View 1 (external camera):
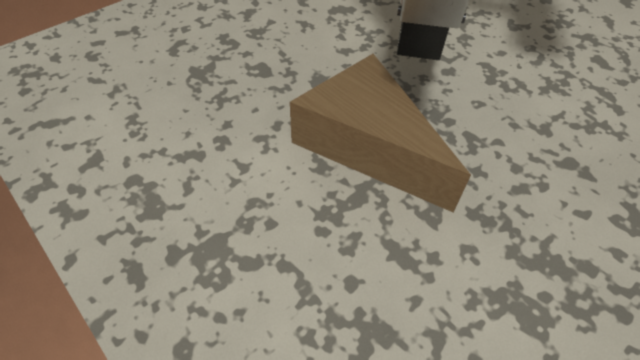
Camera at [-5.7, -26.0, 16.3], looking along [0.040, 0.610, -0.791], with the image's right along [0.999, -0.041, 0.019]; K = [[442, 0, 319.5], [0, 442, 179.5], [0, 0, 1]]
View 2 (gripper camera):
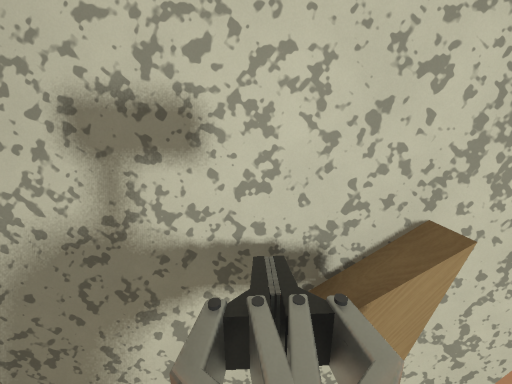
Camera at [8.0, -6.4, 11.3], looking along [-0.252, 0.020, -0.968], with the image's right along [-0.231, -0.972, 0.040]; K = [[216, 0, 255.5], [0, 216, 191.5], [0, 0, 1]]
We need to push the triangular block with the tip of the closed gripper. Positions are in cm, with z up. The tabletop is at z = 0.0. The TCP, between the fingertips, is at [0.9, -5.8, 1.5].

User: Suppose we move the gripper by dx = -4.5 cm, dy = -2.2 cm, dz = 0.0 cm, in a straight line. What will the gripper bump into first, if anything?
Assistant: The triangular block

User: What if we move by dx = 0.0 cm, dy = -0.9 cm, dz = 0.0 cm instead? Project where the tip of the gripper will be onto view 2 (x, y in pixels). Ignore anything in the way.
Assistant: [285, 272]
